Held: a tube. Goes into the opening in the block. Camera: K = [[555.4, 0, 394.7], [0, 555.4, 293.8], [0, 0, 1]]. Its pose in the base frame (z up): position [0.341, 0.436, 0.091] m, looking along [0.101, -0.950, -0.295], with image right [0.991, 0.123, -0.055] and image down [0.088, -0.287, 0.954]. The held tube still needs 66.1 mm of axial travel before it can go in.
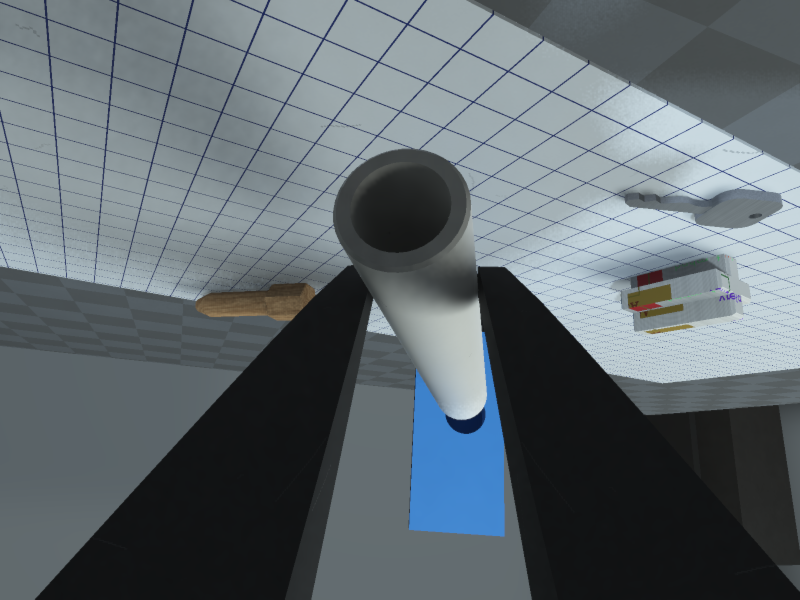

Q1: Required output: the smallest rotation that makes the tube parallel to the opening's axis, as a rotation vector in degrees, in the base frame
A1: [2, 1, -4]
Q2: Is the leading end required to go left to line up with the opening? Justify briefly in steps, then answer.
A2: Leading end at (461, 393), opening at (465, 413)
Gap along the axis ≈ 66.1 mm
Pushed straight in, it lands at (458, 411)
Its miss has a component of 6.7 px left
Scale that way ≈ 2.14 px/mm
Offset = 6.7 / 2.14 = 3.1 mm
=> No
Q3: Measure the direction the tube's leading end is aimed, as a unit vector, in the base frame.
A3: [0.29, -0.96, 0.04]
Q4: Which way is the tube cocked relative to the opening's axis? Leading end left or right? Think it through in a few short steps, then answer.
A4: Leading end at (461, 393)
50 mm back along its center line: (450, 361)
If it were straight, that would be at (464, 370)
The difference has a component of 13.5 px left
At about 3.66 px/mm, that's 13.5 / 3.66 = 3.7 mm
Its tail end leans asin(3.7 / 50) = 4° that way, so its leading end points right
=> Right
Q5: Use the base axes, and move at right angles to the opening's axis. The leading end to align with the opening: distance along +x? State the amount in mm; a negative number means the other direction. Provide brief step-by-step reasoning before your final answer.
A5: Move right ≈ 3.2 mm, along [0.97, 0.22, -0.06]
Move toward the bottom of the picture ≈ 0.7 mm, along [0.05, 0.01, 1.00]
x: 3.2 × 0.97 + 0.7 × 0.05 = 3.1 mm
=> 3.1
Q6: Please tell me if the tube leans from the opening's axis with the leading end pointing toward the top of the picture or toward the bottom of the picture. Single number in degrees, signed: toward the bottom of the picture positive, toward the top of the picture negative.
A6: 3
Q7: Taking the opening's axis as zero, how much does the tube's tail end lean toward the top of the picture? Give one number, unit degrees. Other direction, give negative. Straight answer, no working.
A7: 3
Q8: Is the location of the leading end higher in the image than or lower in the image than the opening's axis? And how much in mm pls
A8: 0.7 mm higher
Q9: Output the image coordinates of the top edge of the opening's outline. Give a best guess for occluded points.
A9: (464, 393)
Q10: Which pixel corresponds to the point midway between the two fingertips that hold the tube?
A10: (426, 275)
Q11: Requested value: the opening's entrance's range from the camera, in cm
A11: 27.0 cm
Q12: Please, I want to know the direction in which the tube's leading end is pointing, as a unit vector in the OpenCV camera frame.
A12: [0.17, 0.34, 0.92]
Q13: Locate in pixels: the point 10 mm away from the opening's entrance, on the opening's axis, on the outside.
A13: (465, 411)
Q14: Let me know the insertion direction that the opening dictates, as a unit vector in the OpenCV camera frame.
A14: [0.09, 0.30, 0.95]
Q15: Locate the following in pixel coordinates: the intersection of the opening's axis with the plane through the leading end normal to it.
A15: (470, 395)
